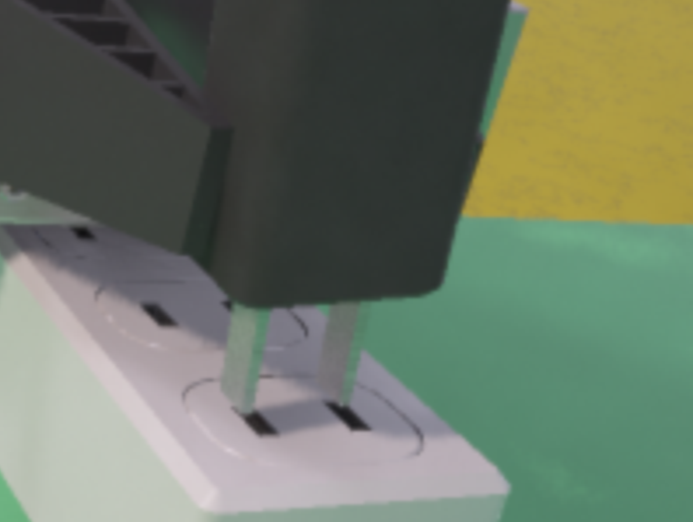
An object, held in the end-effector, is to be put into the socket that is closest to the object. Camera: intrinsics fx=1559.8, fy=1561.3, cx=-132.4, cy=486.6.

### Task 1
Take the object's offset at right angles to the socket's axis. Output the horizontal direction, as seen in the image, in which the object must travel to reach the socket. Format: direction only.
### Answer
right

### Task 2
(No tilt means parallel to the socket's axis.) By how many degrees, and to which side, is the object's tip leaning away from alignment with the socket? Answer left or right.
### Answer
3.1 degrees, right

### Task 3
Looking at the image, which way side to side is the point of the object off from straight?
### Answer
Right

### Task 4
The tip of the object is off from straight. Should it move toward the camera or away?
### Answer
toward

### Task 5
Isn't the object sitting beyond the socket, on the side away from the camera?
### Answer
No

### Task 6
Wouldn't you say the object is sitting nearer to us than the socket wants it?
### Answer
Yes
